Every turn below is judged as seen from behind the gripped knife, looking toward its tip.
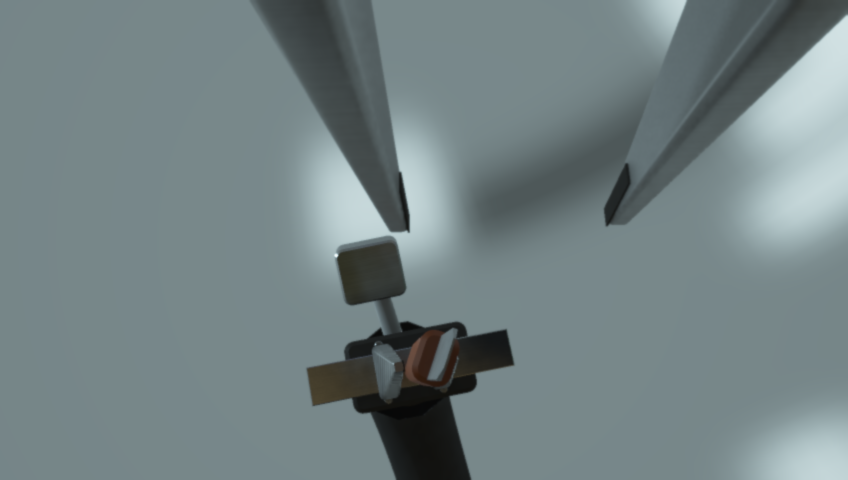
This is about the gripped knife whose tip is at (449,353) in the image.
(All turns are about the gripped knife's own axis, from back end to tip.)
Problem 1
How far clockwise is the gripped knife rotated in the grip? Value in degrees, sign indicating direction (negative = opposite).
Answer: -30
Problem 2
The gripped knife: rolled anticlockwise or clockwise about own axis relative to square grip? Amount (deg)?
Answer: 30° anticlockwise
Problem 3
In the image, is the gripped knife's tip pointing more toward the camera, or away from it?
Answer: toward
